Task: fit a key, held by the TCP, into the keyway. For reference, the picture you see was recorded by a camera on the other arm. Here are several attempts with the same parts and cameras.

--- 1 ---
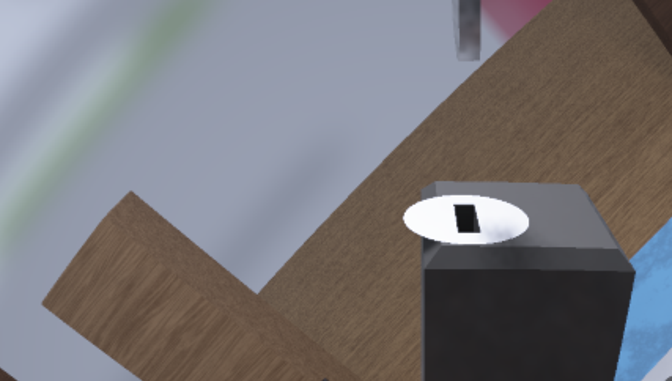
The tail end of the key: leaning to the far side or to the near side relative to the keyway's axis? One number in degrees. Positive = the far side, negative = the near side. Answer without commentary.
-4
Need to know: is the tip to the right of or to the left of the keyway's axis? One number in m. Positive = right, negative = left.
-0.0004
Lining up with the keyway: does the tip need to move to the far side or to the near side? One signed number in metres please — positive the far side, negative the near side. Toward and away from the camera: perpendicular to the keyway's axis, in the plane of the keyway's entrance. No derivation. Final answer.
-0.0051

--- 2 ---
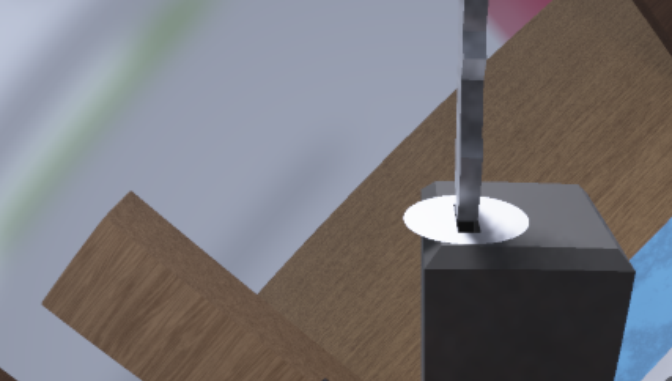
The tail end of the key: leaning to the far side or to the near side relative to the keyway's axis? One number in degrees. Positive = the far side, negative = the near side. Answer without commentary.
0
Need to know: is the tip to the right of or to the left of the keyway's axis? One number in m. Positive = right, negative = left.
0.0000
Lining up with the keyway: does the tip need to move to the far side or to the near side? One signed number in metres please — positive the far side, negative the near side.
0.0000

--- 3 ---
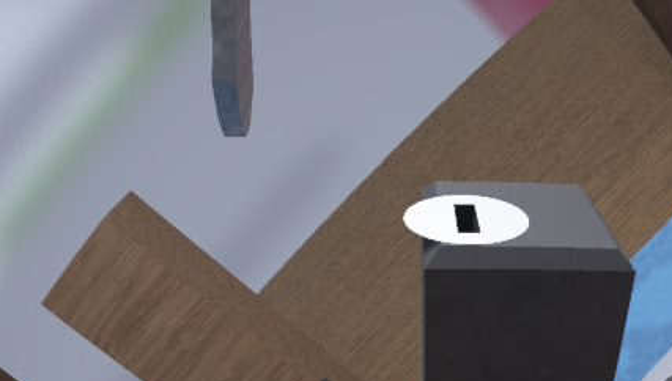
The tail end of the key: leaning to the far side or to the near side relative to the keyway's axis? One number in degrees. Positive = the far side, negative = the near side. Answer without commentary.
-19
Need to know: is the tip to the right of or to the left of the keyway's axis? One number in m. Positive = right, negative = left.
-0.0238
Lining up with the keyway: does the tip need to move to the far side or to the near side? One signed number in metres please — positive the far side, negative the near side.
0.0014

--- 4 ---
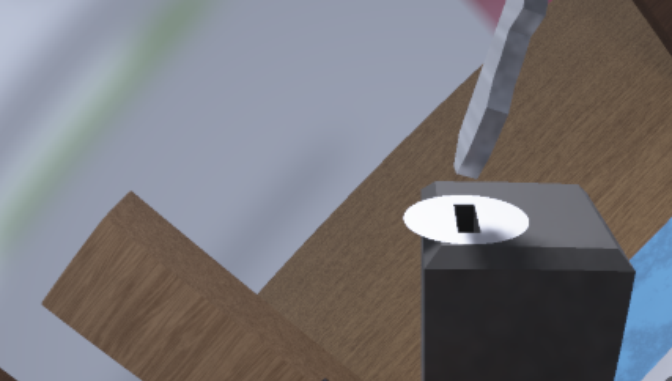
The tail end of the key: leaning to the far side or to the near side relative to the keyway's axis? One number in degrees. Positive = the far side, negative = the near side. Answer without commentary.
1
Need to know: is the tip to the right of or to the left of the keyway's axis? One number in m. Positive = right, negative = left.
-0.0003
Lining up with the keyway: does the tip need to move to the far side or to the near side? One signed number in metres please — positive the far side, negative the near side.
0.0020
